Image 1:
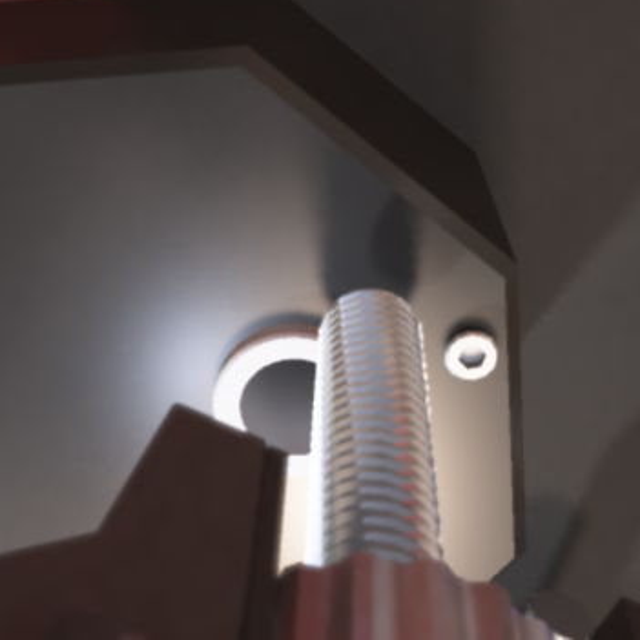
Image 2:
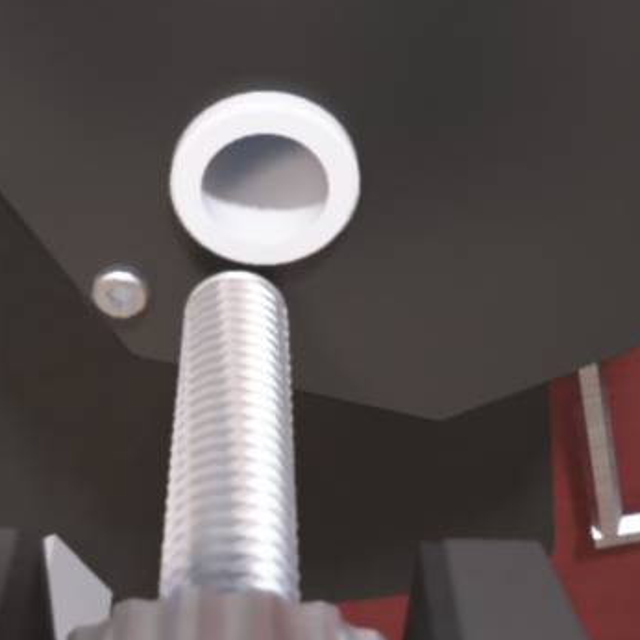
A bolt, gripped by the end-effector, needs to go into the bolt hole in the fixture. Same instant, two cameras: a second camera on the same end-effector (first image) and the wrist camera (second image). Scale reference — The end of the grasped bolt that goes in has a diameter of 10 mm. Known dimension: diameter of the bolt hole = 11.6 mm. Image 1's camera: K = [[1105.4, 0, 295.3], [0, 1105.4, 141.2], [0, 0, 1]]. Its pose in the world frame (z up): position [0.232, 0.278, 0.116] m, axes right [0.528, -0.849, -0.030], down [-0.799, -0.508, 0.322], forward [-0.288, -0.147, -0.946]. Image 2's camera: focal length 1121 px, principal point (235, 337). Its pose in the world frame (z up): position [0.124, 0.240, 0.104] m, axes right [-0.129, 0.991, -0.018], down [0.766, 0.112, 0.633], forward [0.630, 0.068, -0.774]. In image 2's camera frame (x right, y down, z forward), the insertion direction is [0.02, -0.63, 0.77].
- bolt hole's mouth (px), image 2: (264, 190)
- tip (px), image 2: (235, 312)
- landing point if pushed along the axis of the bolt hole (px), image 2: (236, 299)
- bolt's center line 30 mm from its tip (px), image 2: (230, 546)
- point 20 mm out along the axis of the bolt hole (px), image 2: (265, 330)
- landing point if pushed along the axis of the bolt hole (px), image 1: (369, 320)
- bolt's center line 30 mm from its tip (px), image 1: (374, 545)
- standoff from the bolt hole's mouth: 2 mm
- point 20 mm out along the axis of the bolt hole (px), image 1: (288, 536)
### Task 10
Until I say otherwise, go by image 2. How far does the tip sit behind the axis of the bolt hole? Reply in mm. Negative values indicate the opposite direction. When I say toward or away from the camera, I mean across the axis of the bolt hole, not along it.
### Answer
12
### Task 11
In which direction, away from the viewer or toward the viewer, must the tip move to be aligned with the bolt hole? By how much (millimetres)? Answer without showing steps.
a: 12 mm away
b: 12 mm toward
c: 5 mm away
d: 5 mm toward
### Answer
b
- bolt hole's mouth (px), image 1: (295, 408)
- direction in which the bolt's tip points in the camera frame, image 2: [0.01, -0.59, 0.80]
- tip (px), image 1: (370, 330)
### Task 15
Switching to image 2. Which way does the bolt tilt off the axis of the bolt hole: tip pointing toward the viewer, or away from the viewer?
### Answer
away
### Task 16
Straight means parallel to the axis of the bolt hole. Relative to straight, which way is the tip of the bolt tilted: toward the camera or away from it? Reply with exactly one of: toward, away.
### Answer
away
